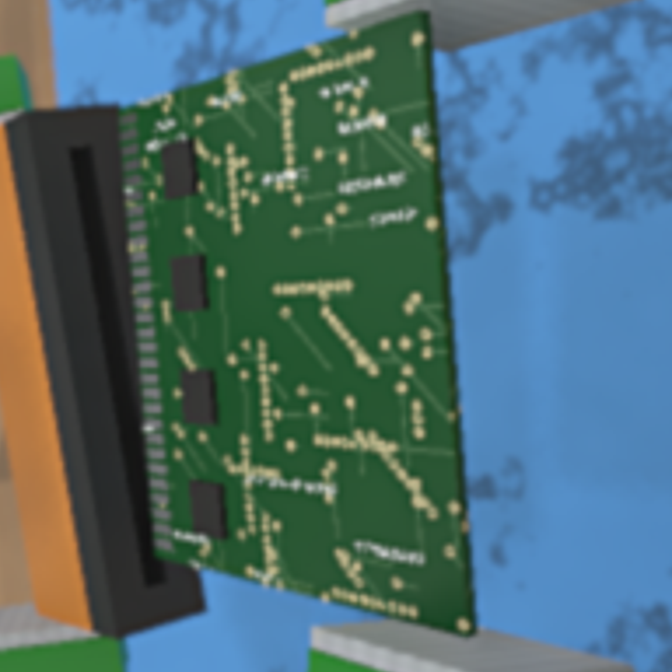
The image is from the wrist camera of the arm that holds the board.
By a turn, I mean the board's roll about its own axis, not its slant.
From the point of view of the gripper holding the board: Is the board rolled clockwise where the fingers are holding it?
no
